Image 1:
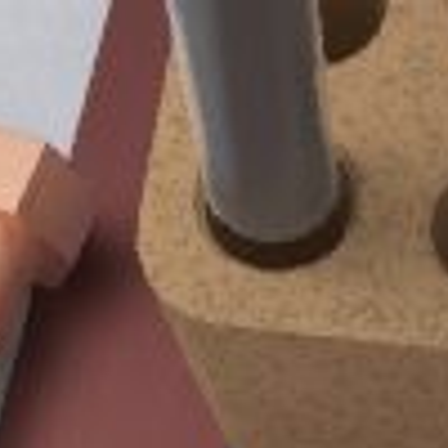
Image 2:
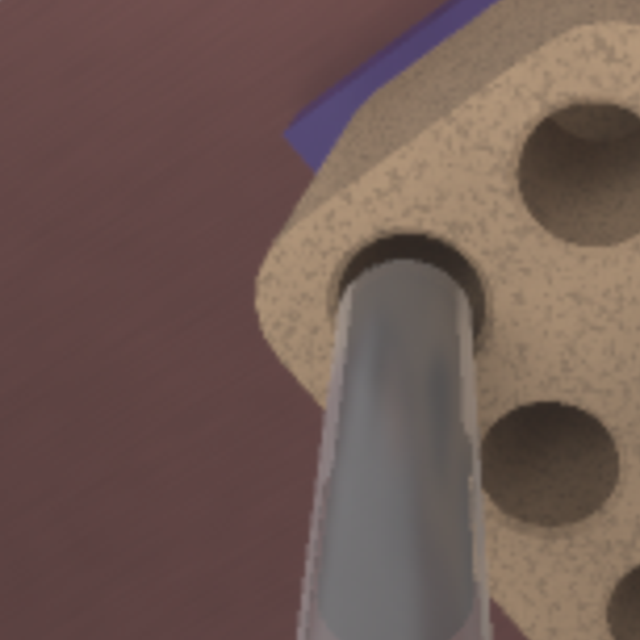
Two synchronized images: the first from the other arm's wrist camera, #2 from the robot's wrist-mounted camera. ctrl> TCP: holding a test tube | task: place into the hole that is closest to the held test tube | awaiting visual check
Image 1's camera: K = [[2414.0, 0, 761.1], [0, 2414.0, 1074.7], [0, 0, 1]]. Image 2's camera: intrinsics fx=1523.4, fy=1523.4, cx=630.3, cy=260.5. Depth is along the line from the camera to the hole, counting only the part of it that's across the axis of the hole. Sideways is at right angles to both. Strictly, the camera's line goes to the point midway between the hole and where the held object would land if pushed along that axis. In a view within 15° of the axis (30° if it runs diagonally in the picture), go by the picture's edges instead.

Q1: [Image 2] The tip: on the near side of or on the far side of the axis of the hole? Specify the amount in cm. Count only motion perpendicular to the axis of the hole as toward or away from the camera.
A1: 0.04 cm to the far side

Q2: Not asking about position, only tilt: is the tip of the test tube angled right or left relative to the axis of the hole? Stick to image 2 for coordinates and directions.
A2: Left

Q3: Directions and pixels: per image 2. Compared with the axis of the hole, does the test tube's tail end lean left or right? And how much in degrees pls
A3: 7° right
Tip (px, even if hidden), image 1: x=273, y=190
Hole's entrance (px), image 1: x=277, y=197
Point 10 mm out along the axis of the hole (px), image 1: x=257, y=142
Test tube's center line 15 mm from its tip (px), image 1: x=257, y=96
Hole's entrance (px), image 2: x=410, y=306
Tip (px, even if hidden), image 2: x=404, y=316
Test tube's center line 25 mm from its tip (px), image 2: x=401, y=432
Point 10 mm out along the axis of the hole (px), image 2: x=396, y=345
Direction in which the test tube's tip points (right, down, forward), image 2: [-0.12, -0.39, 0.91]
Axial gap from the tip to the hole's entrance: 0.21 cm
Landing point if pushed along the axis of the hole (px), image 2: x=407, y=308
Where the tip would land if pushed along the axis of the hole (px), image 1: x=277, y=201
